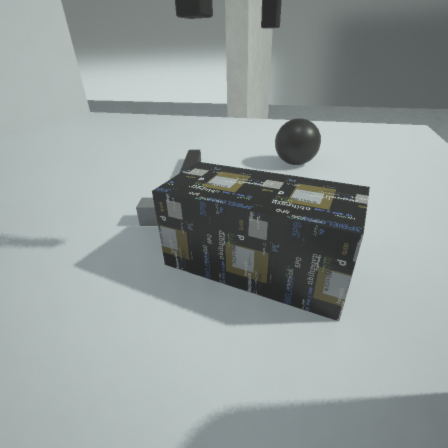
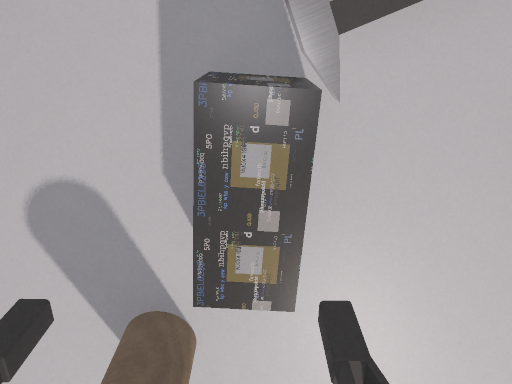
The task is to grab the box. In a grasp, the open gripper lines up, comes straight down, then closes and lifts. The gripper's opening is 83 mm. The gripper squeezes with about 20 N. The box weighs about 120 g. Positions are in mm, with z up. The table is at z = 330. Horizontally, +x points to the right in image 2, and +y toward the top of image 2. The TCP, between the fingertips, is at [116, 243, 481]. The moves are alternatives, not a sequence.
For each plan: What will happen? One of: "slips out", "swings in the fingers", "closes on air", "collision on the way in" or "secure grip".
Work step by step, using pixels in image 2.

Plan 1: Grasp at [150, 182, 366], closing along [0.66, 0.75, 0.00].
Open fingertips: [234, 310] and [320, 228]
Their height above the table: 36 mm
Way in: clear.
The fingers overlap it by 27 mm from their tips.
They meet a corner or a slope.
That's too steep for friction to hold.
Answer: slips out

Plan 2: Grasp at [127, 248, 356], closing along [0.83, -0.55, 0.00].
Open fingertips: [180, 132] and [294, 204]
Their height above the table: 26 mm
Way in: a finger hits the box at [304, 227].
Answer: collision on the way in

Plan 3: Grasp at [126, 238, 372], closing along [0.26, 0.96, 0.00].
Open fingertips: [220, 253] and [255, 126]
Their height above the table: 42 mm
Way in: a finger hits the box at [253, 114].
Answer: collision on the way in

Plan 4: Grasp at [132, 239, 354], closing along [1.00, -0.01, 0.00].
Open fingertips: [179, 181] and [312, 182]
Their height above the table: 24 mm
Way in: clear.
The fingers overlap it by 39 mm from their tips.
Width at the pads: 60 mm
Once gripped, the pads press on it head-on.
Weight: about 120 g
Center of mass: [251, 189], 2 mm horizontally from the middle of where it's gripped
The pads can hold that.
Answer: secure grip

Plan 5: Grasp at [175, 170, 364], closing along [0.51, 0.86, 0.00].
Open fingertips: [279, 328] and [347, 238]
Their height above the table: 34 mm
Way in: clear.
Between the pads: nothing. They close 10 mm to the side of it.
Answer: closes on air

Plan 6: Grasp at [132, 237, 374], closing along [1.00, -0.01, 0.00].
Open fingertips: [174, 197] and [317, 198]
Their height above the table: 44 mm
Way in: clear.
The fingers overlap it by 19 mm from their tips.
Width at the pads: 60 mm
Once gripped, the pads press on it head-on.
Weight: about 120 g
Center of mass: [251, 189], 1 mm horizontally from the middle of where it's gripped
The pads can hold that.
Answer: secure grip

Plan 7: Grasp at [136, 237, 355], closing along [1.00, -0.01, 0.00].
Open fingertips: [187, 185] and [320, 186]
Their height above the table: 25 mm
Way in: clear.
The fingers overlap it by 39 mm from their tips.
Width at the pads: 60 mm
Once gripped, the pads press on it head-on.
Weight: about 120 g
Center of mass: [251, 189], 1 mm horizontally from the middle of where it's gripped
The pads can hold that.
Answer: secure grip

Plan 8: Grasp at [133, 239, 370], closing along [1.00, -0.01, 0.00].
Open fingertips: [178, 191] and [319, 192]
Their height above the table: 40 mm
Way in: clear.
The fingers overlap it by 23 mm from their tips.
Width at the pads: 60 mm
Once gripped, the pads press on it head-on.
Weight: about 120 g
Center of mass: [251, 189], 1 mm horizontally from the middle of where it's gripped
The pads can hold that.
Answer: secure grip
